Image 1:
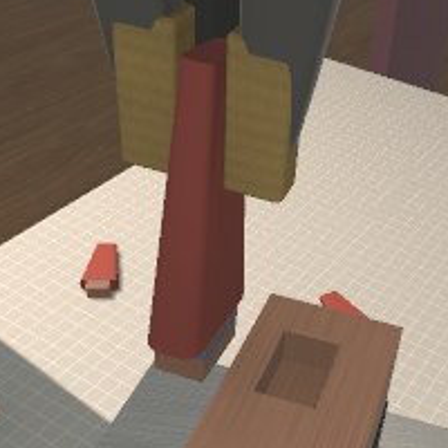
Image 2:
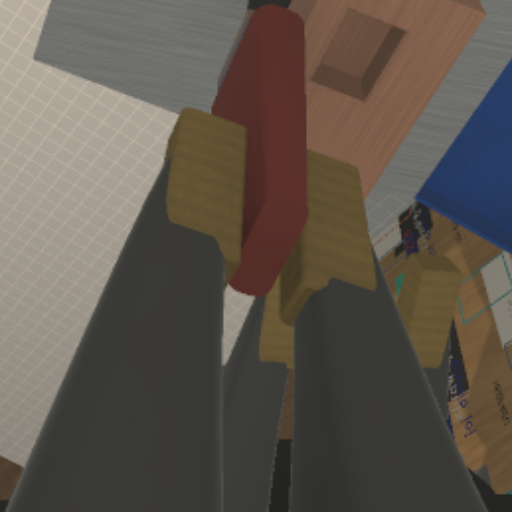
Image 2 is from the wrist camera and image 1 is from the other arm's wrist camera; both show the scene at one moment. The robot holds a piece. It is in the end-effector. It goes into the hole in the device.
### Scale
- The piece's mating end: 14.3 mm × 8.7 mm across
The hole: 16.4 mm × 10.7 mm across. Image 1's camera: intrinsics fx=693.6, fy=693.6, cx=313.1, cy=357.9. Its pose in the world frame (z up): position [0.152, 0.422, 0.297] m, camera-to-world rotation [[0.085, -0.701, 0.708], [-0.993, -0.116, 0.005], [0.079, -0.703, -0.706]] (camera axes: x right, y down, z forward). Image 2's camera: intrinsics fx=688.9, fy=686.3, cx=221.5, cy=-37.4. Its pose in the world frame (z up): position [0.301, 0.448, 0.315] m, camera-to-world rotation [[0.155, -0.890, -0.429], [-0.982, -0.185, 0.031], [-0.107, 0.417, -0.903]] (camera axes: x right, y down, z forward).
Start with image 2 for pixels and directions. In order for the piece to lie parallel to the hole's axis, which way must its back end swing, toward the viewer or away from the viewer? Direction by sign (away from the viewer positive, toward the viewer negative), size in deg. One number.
7
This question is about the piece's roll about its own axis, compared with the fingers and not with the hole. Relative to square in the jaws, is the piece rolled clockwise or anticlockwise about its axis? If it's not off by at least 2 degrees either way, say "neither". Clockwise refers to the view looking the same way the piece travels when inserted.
neither
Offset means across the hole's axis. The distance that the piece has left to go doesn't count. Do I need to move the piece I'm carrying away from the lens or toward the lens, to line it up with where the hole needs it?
I need to move it away from the lens.
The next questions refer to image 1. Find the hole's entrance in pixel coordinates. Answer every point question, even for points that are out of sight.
[298, 365]
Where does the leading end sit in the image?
[196, 353]
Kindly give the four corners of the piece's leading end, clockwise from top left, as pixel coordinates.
[190, 326], [232, 339], [202, 383], [156, 368]
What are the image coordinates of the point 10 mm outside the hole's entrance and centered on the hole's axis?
[302, 323]
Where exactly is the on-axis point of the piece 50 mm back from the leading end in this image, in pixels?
[215, 51]
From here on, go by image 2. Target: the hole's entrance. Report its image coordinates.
[357, 58]
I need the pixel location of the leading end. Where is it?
[255, 50]
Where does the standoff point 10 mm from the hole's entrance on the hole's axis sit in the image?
[361, 91]
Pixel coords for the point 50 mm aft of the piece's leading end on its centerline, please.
[267, 247]
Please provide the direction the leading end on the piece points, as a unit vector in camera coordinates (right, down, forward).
[0.02, -0.30, 0.95]
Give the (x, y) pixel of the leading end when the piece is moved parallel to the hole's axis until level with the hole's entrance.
[256, 46]
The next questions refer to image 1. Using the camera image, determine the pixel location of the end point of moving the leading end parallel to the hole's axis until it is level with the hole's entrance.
[196, 359]
